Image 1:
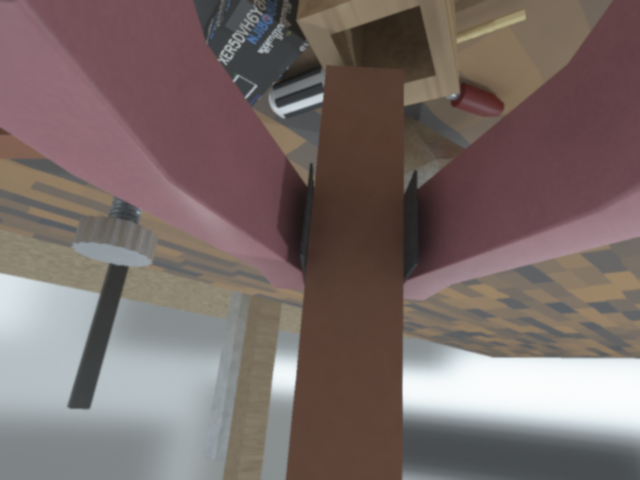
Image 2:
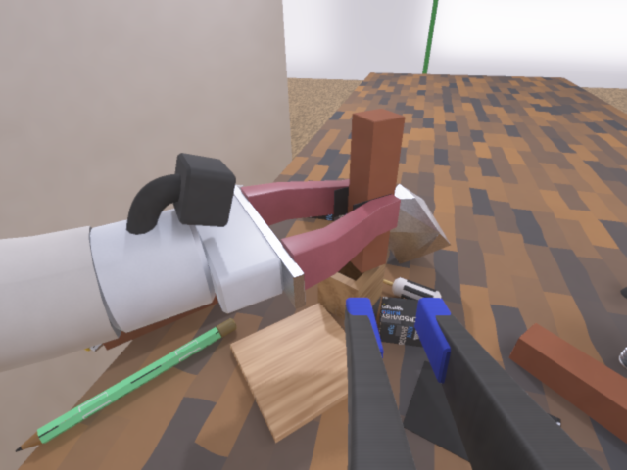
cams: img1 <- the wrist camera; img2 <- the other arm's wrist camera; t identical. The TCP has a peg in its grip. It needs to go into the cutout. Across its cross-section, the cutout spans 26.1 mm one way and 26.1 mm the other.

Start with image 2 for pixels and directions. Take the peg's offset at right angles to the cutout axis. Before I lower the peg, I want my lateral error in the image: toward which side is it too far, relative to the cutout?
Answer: The right.

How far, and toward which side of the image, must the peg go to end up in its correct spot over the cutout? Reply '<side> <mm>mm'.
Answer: left 11.6mm

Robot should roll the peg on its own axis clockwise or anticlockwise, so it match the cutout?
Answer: anticlockwise

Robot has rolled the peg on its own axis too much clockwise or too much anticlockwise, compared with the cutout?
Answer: clockwise

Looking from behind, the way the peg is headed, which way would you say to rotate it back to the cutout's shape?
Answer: Counterclockwise.
